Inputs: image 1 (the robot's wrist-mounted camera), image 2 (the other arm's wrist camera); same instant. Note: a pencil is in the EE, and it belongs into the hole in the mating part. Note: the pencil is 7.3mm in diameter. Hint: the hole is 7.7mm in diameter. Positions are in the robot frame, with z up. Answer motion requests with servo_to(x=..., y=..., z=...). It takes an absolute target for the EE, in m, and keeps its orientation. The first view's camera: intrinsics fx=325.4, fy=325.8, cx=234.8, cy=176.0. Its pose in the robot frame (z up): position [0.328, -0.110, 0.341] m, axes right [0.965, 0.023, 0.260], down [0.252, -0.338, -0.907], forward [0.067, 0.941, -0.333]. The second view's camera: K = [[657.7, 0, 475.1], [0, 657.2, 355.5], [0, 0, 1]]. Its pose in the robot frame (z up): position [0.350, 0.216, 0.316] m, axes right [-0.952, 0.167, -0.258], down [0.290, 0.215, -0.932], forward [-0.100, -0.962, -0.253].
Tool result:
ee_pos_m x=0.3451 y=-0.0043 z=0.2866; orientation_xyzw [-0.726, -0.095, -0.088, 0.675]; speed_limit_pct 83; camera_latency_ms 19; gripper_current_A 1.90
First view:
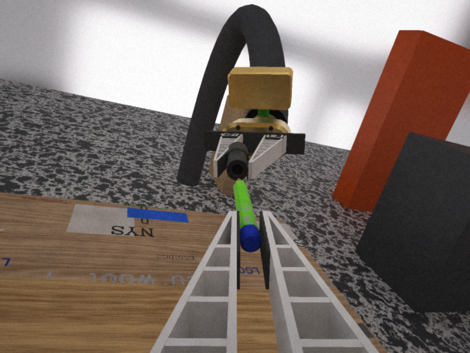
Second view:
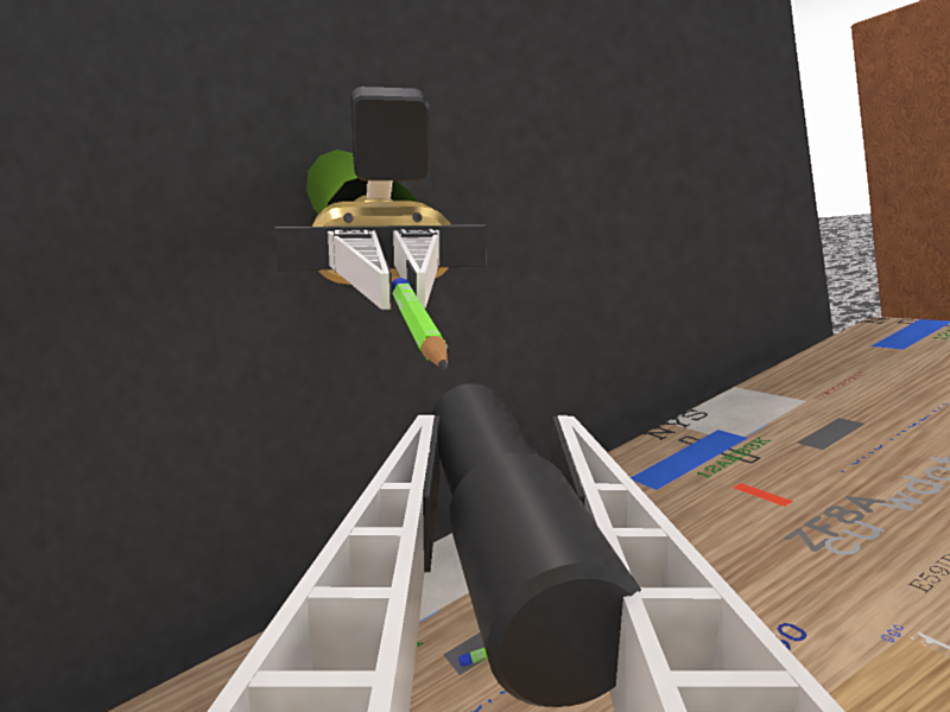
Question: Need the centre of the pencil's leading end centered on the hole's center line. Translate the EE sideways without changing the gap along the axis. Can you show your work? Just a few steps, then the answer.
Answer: Now at x=0.3451 y=-0.0043 z=0.2866
Move by x=0.0000 y=-0.0001 z=-0.0019
x: 0.3451 + 0.0000 = 0.3451
y: -0.0043 - 0.0001 = -0.0044
z: 0.2866 - 0.0019 = 0.2847
So: servo_to(x=0.3451, y=-0.0044, z=0.2847)

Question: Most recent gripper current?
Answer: 1.90 A
